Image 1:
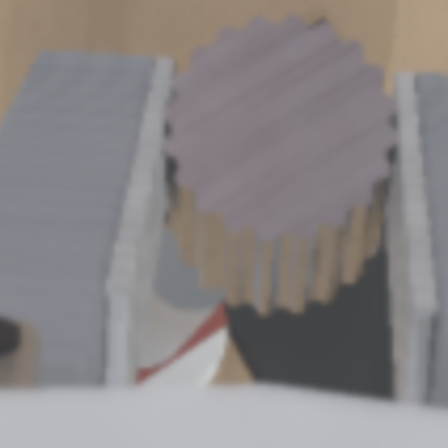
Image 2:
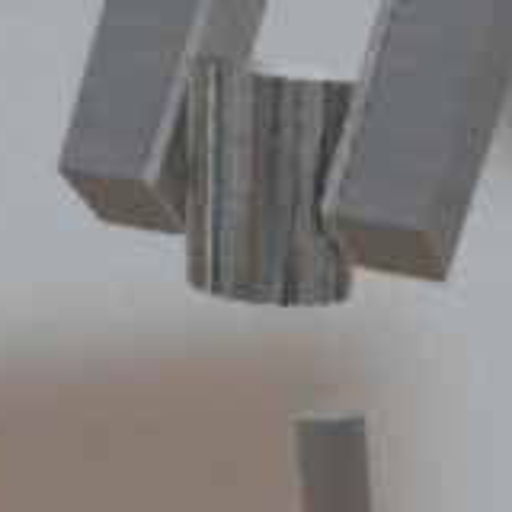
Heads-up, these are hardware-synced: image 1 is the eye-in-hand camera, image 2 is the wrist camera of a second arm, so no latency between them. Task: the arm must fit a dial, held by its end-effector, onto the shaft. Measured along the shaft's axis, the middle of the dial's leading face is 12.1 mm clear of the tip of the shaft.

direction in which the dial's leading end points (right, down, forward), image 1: [-0.02, 0.38, 0.92]
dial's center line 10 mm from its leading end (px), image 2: (273, 174)
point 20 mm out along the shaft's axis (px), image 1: (237, 207)
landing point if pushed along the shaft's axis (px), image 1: (246, 244)
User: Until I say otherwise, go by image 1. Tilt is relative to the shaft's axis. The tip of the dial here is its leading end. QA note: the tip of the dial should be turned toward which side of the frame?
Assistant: Left
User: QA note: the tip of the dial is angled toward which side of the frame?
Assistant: Right
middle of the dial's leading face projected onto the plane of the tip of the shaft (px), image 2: (282, 417)
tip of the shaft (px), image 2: (329, 414)
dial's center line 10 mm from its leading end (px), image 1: (278, 166)
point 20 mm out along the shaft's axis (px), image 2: (310, 194)
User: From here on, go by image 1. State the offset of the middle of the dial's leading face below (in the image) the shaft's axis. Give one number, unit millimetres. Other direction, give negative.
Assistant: -1.8
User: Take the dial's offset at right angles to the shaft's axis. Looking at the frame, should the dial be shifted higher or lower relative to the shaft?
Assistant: Lower
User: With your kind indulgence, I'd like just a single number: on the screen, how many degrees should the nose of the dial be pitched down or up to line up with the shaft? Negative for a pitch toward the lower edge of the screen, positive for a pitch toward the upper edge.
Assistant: +4°
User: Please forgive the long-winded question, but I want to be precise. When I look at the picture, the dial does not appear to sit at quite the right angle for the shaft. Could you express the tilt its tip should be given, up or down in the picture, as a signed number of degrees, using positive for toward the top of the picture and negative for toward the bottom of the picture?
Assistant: +4°
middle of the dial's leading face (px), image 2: (269, 287)
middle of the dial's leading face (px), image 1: (275, 209)
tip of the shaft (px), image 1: (191, 265)
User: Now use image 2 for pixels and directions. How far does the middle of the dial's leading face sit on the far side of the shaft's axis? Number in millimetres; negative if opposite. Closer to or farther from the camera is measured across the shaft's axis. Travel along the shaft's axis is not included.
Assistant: -0.3
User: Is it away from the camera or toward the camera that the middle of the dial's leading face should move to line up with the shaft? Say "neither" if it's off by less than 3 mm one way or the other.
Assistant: neither
